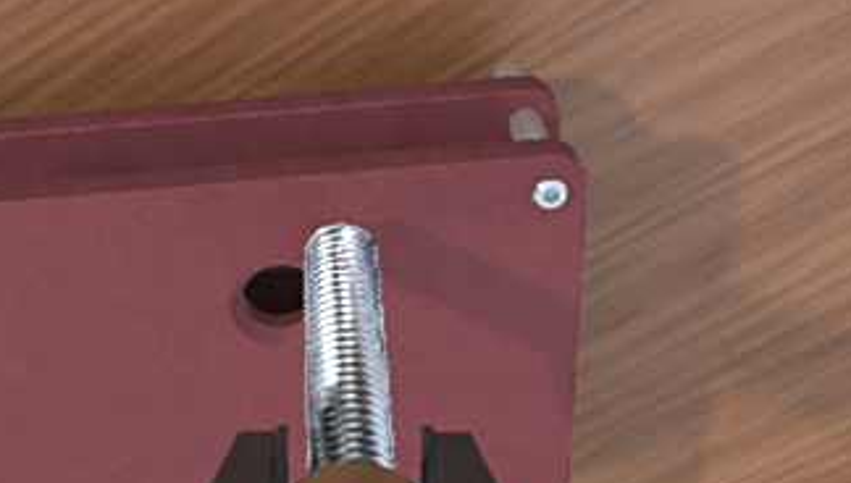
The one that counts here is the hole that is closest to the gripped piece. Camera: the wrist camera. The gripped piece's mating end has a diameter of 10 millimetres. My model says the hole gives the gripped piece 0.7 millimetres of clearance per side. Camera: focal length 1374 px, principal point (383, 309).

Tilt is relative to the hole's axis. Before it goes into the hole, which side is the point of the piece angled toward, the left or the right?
It's angled toward the right.

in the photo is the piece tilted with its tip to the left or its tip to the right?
right

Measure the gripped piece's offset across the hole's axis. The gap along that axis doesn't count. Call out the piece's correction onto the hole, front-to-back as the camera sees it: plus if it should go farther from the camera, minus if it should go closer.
+13.1 mm

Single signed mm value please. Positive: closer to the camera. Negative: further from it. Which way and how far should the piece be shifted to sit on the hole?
-13.1

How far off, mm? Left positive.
-8.9 mm
